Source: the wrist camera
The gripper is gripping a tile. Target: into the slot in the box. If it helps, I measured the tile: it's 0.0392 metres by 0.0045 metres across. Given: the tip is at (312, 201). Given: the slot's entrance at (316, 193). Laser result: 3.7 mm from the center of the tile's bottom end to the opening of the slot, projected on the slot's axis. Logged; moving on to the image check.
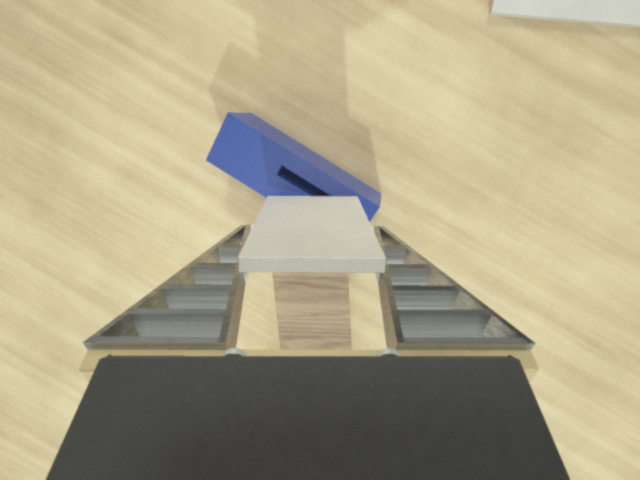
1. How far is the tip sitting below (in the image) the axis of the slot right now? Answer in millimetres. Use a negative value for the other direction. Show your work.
Tip at (312, 201), slot at (316, 193)
Gap along the axis ≈ 3.7 mm
Pushed straight in, it lands at (314, 199)
Its miss has a component of 5.7 px toward the bottom of the picture
Scale that way ≈ 2.21 px/mm
Offset = 5.7 / 2.21 = 2.6 mm
Answer: 2.6
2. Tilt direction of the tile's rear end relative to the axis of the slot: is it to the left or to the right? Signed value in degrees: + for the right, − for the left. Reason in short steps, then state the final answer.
Tip at (312, 201)
50 mm back along its center line: (312, 238)
If it were straight, that would be at (284, 232)
The difference has a component of 27.7 px to the right
At about 3.05 px/mm, that's 27.7 / 3.05 = 9.1 mm
Its rear end leans asin(9.1 / 50) = 10° that way, so its tip points to the left
Answer: 10
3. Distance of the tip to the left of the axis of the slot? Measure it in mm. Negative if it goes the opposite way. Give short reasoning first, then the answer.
Tip at (312, 201), slot at (316, 193)
Gap along the axis ≈ 3.7 mm
Pushed straight in, it lands at (314, 199)
Its miss has a component of 2.5 px to the left
Scale that way ≈ 2.2 px/mm
Offset = 2.5 / 2.2 = 1.1 mm
Answer: 1.1
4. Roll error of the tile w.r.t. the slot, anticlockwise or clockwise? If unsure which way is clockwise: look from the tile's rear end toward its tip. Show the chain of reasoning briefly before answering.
Across its tip, its midline runs from (267, 200) to (357, 201)
Matched to the slot, that would run from (273, 178) to (350, 222)
So it's rolled about 30° anticlockwise
Answer: Anticlockwise
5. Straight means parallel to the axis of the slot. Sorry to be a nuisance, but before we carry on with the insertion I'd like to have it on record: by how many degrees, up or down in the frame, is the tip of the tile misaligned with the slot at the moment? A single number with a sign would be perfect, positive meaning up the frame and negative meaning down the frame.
+2°
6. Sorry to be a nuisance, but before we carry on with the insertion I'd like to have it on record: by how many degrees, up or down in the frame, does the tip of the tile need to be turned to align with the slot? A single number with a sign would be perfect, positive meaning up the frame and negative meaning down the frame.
-2°
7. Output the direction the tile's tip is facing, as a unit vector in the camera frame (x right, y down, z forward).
[-0.02, -0.33, 0.94]
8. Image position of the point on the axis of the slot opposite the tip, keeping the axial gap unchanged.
(315, 195)
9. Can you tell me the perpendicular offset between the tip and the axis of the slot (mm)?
2.8 mm
